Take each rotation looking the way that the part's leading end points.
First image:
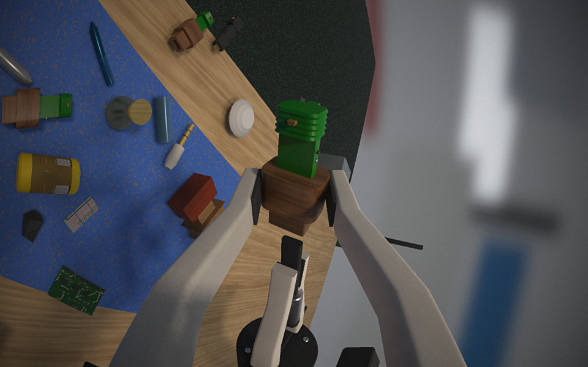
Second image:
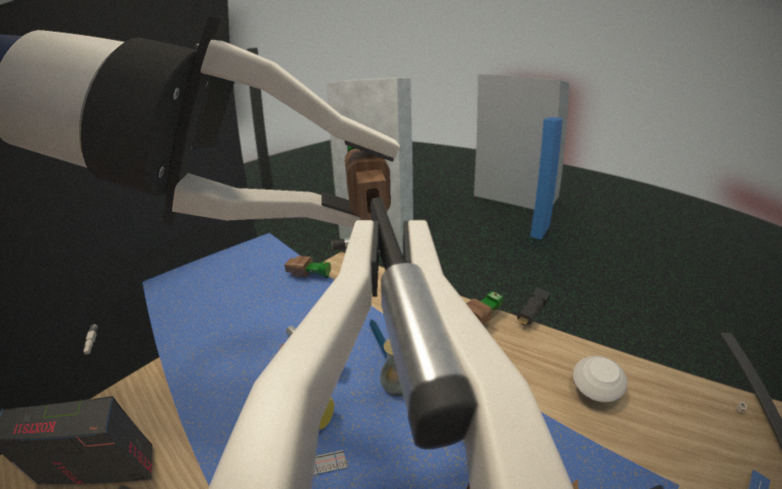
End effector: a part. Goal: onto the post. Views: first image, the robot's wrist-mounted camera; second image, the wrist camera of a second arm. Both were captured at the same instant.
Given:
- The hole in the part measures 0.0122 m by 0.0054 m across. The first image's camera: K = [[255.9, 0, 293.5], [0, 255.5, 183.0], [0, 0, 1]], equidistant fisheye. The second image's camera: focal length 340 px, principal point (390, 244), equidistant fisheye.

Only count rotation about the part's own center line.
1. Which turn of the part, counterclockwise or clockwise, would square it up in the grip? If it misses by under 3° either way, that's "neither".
Counterclockwise
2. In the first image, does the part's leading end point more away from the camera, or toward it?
Away
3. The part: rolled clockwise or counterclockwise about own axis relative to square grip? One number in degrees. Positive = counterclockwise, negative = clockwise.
-26.2
